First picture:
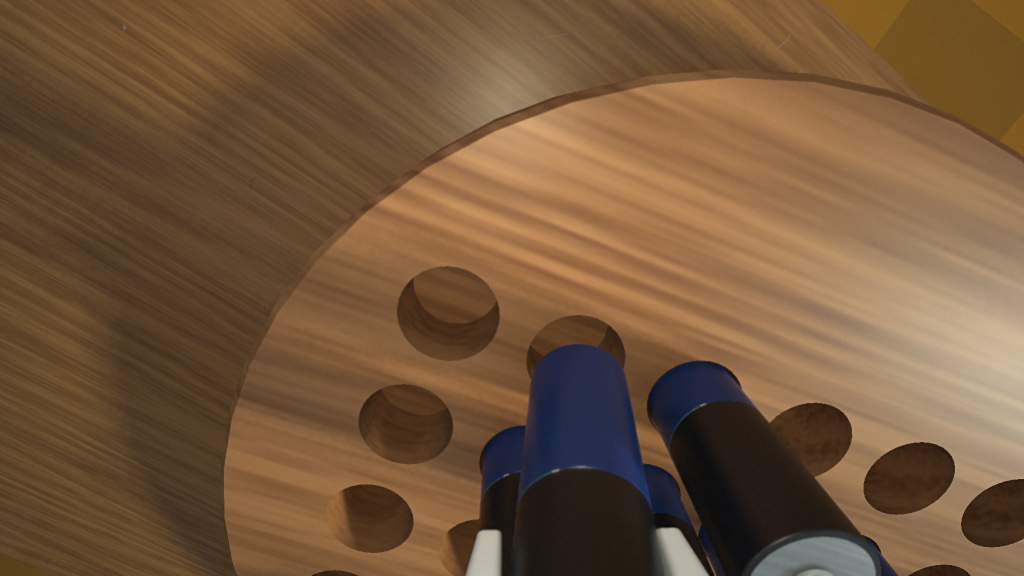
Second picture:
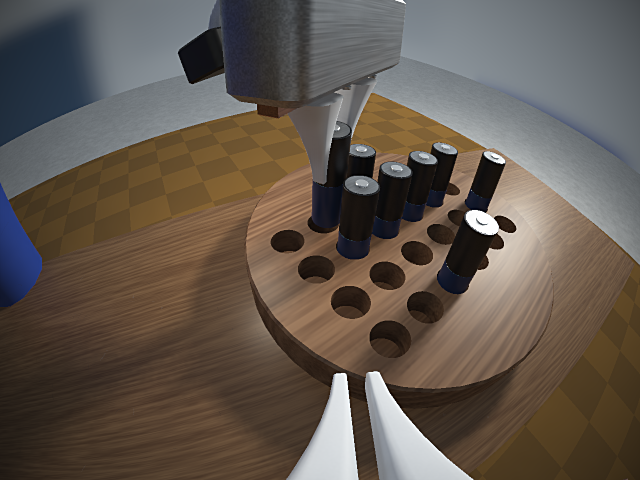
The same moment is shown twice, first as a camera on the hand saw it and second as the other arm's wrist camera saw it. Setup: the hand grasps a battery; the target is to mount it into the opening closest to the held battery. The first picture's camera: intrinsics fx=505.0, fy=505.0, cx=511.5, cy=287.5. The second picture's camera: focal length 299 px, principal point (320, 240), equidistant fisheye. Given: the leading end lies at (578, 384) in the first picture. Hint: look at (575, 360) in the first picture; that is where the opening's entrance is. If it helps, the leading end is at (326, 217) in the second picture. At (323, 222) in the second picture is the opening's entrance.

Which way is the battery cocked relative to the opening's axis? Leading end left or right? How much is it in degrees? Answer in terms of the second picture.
Left, 1°
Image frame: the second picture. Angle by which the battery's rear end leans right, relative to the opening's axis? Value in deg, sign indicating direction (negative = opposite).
1
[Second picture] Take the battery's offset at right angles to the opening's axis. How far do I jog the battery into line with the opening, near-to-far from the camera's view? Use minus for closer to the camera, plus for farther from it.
+1 mm
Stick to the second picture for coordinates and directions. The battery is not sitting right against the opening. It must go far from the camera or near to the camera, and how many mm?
Far from the camera, by 1 mm.
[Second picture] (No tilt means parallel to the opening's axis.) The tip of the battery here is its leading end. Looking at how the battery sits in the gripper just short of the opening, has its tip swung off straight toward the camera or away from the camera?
Its tip has swung 7° away from the camera.
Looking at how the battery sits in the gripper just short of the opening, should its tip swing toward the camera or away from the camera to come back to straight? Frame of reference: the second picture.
Its tip should swing 7° toward the camera.
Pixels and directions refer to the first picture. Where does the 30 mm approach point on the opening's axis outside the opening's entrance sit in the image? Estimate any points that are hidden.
(597, 442)
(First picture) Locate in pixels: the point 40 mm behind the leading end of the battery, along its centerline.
(584, 539)
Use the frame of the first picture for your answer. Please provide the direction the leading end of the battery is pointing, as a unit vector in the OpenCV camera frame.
[0.10, -0.40, 0.91]
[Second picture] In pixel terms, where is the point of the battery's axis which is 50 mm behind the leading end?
(330, 158)
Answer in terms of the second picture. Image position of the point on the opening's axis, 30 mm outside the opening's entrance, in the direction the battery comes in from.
(324, 187)
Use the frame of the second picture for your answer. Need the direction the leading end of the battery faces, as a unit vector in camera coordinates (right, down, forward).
[-0.03, 0.63, 0.77]
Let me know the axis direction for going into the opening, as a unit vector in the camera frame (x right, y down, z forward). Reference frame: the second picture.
[-0.03, 0.72, 0.69]
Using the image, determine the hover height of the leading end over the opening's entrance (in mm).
6 mm
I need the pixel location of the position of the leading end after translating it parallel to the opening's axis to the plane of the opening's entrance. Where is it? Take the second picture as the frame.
(326, 224)
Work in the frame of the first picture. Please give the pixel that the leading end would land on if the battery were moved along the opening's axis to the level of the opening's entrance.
(574, 370)
